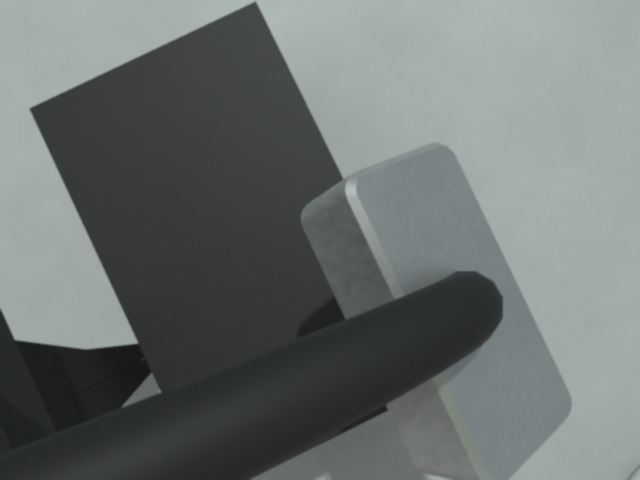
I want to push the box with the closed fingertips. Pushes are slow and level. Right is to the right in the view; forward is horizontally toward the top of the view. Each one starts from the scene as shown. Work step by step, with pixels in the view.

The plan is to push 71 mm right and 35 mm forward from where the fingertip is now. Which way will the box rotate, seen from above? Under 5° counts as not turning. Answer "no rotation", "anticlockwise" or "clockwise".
Center of mass: (247, 247)
Path: (146, 357) to (298, 282)
Looking along the push, its line passes 23 mm right of the center of mass.
Pushing on the right turns it counterclockwise.
Answer: anticlockwise

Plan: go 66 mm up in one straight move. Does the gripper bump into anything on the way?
Path of the gripper's tip: (146, 357) to (78, 392)
Height above the table: 9 mm to 75 mm
Nothing is in the way.
Answer: No.

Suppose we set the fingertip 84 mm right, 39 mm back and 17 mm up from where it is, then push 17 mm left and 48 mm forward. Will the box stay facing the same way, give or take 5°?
Center of mass: (247, 247)
Path: (326, 454) to (287, 341)
Looking along the push, its line passes 2 mm right of the center of mass.
That leaves almost no lever to turn it.
Answer: Yes

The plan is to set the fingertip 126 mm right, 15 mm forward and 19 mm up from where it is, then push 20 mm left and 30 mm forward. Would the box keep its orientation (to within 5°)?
Center of mass: (247, 247)
Path: (423, 330) to (377, 260)
Looking along the push, its line passes 43 mm right of the center of mass.
The fingertip meets that side 83° from head-on, so it slides along it, and the force ends up near the center of mass.
Answer: Yes

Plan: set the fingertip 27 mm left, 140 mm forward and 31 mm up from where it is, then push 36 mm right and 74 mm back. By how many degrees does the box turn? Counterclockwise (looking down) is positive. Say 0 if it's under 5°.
Center of mass: (247, 247)
Path: (63, 33) to (146, 210)
Looking along the push, its line passes 30 mm right of the center of mass.
Pushing on the right turns it counterclockwise.
Answer: 13

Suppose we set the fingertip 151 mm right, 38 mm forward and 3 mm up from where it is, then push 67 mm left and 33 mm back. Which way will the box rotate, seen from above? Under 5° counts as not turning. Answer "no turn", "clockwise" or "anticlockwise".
Center of mass: (247, 247)
Path: (468, 275) to (324, 345)
Looking along the push, its line passes 55 mm left of the center of mass.
Pushing on the left turns it clockwise.
Answer: clockwise
